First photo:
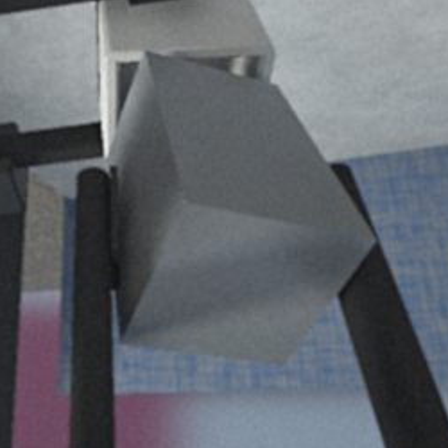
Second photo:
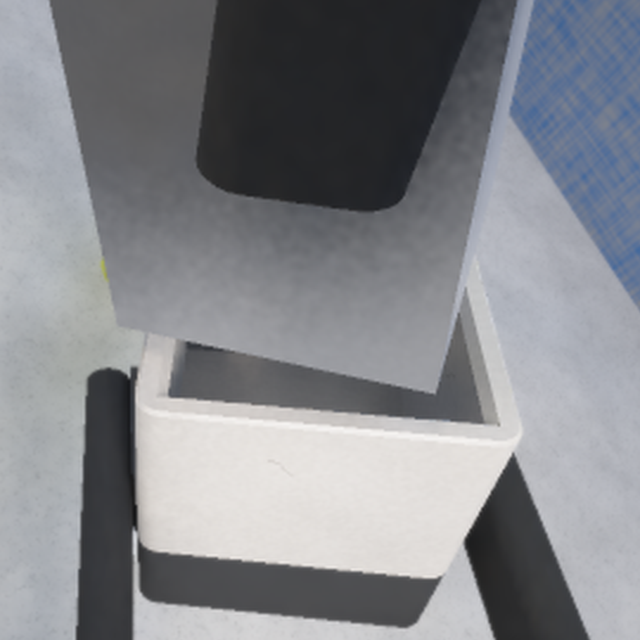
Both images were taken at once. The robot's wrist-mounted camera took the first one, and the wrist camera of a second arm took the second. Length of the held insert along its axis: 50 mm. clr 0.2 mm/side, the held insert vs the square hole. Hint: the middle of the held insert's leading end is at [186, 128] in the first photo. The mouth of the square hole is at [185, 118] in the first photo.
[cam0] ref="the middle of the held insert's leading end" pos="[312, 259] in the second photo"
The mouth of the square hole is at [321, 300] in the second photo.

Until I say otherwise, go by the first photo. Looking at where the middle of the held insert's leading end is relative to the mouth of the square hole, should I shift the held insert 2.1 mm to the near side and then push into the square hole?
No. That move goes the wrong way. Swing the held insert's rear end 2° left and 7° to the far side, pivoting on its tip. Roll it 18° counterclockwise, as seen from its rear end. Shift the held insert 2.1 mm to the far side. Then guide it straight in.

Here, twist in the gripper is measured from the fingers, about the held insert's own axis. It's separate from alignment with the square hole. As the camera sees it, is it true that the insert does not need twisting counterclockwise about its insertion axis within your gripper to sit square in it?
No

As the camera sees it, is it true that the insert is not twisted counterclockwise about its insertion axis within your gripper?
Yes

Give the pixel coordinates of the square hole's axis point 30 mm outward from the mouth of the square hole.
[210, 211]

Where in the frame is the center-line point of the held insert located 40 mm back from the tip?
[227, 251]

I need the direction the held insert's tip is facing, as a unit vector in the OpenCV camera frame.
[-0.09, -0.59, 0.80]

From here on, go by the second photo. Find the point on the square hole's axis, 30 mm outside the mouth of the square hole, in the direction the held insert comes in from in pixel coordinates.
[381, 19]

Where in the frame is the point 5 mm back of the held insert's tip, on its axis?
[313, 218]

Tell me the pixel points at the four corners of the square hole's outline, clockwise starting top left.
[192, 210], [443, 229], [488, 417], [167, 389]

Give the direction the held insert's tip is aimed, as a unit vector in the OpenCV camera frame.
[0.11, 0.68, 0.73]

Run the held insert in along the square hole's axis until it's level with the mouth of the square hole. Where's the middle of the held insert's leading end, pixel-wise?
[303, 304]

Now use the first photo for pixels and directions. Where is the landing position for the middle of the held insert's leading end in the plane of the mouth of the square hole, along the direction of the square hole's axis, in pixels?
[182, 111]

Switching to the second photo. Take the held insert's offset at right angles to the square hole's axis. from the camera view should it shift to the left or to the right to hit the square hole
to the right

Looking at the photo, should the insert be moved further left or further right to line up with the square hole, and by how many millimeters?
Further right, 1.8 mm
